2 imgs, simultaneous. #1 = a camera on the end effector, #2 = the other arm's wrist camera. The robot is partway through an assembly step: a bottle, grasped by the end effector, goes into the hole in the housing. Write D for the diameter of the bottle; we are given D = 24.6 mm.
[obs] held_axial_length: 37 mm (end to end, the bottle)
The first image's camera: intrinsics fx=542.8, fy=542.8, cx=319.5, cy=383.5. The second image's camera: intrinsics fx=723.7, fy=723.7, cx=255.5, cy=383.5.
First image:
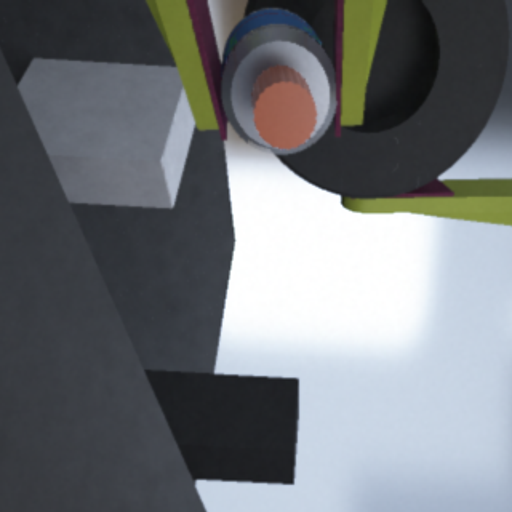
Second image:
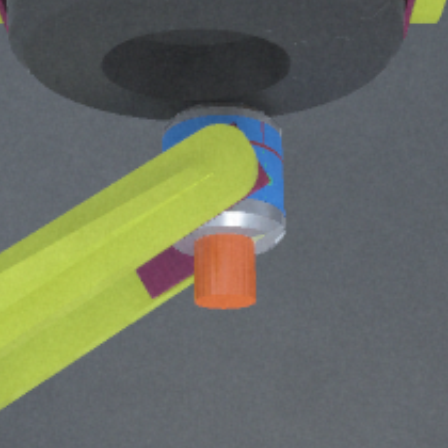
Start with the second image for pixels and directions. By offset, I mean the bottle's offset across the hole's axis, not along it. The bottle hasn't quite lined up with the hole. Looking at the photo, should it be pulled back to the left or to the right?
It should be pulled back to the left.

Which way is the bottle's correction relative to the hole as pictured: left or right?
Left

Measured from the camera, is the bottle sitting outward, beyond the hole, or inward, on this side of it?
Outward

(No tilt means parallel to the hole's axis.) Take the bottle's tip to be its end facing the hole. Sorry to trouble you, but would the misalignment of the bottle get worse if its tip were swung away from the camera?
Yes
